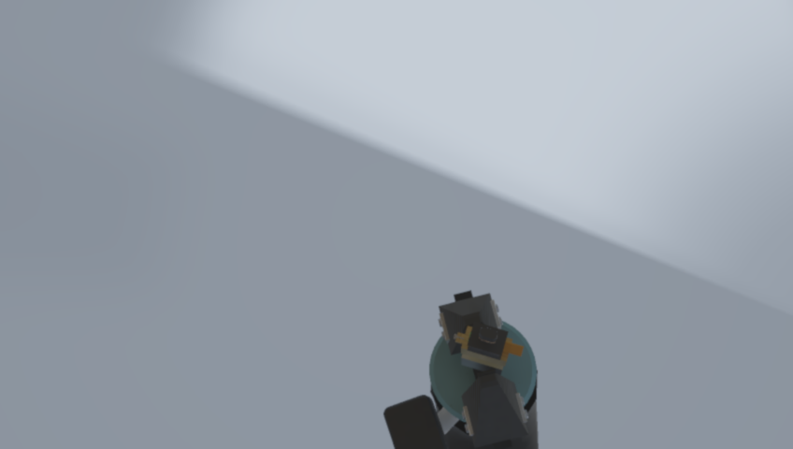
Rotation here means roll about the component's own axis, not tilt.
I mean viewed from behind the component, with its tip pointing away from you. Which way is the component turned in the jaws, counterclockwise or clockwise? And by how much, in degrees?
Counterclockwise, 31 degrees
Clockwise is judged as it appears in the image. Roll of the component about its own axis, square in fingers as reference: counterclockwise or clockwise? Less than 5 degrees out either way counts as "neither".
Clockwise
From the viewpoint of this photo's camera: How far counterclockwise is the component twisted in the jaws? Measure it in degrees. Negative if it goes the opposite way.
-31
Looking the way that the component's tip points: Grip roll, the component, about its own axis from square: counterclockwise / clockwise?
Counterclockwise
